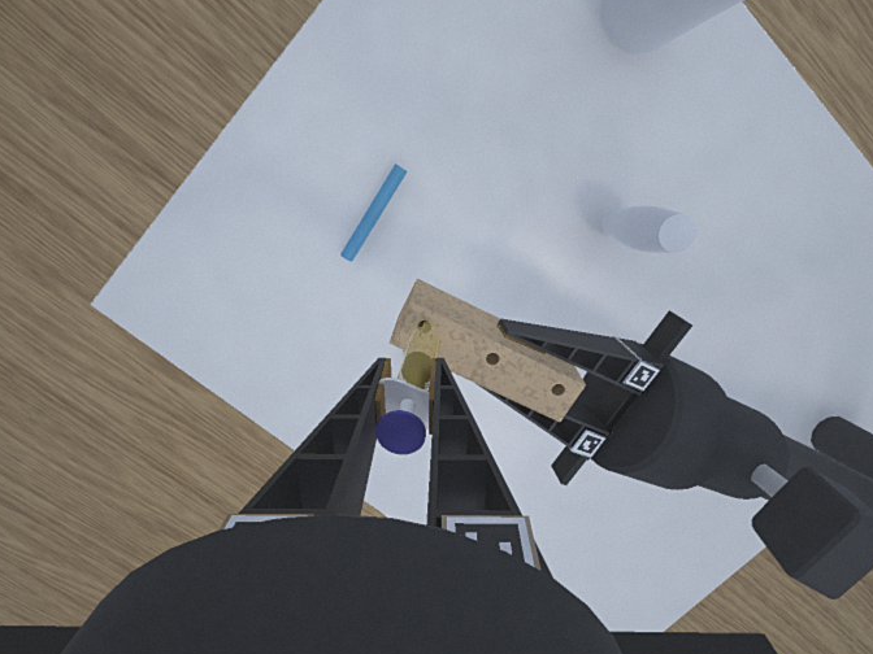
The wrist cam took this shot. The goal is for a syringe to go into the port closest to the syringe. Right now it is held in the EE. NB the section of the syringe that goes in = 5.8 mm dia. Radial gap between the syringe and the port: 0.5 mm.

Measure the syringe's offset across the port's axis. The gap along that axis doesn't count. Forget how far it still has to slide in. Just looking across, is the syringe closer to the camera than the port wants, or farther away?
closer
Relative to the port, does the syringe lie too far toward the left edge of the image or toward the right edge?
It lies too far toward the right edge.
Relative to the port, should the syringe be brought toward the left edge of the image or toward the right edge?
It should be brought toward the left edge.
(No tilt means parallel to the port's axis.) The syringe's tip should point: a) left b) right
a
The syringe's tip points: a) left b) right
b
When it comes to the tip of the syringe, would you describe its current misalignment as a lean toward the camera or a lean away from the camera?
Toward
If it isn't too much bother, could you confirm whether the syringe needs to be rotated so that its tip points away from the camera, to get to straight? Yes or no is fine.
Yes
